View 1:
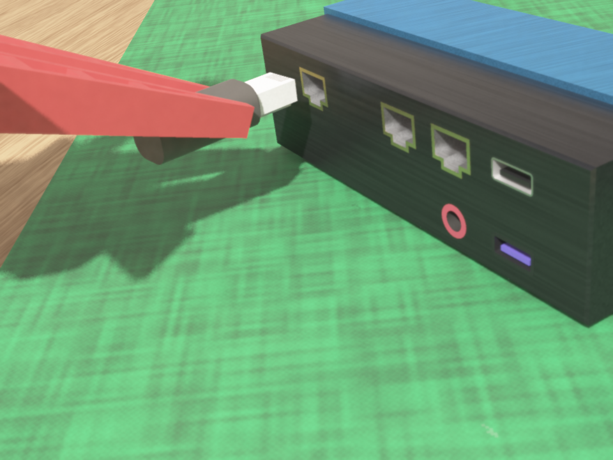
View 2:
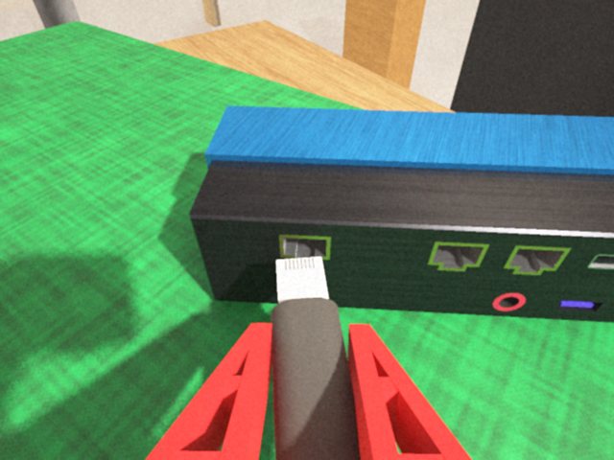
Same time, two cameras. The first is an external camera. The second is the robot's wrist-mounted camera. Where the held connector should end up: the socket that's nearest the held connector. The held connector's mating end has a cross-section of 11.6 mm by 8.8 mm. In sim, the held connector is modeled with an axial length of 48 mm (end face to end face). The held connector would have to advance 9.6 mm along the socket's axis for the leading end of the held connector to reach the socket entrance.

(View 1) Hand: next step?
Tilt the held connector's tail end 2° up in the image and 9° away from the camera, pivoting on its tip. Shift the held connector 3.0 mm down in the image. Then push it straight in.
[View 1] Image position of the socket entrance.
(313, 86)
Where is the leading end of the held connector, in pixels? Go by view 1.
(284, 86)
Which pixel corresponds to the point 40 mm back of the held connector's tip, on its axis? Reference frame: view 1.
(173, 129)
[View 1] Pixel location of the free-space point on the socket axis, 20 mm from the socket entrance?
(256, 106)
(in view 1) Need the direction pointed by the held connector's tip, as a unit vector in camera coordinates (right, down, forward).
[0.75, -0.39, 0.53]
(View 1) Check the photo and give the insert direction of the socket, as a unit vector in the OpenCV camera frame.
[0.84, -0.36, 0.40]
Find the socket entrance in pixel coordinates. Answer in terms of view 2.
(304, 247)
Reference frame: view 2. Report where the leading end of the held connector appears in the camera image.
(299, 266)
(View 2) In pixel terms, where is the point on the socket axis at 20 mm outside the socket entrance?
(299, 306)
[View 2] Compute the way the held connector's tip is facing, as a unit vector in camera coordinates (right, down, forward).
[-0.10, -0.68, 0.73]
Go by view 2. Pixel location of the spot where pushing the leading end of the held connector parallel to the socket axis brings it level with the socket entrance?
(301, 240)
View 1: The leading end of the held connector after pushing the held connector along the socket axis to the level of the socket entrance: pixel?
(310, 77)
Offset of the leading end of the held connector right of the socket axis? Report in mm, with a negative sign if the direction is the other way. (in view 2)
-1.1
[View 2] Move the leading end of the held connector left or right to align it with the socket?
right
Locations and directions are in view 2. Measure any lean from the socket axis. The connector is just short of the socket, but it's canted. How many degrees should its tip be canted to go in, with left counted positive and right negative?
-9°
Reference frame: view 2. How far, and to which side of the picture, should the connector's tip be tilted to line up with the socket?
9° to the right
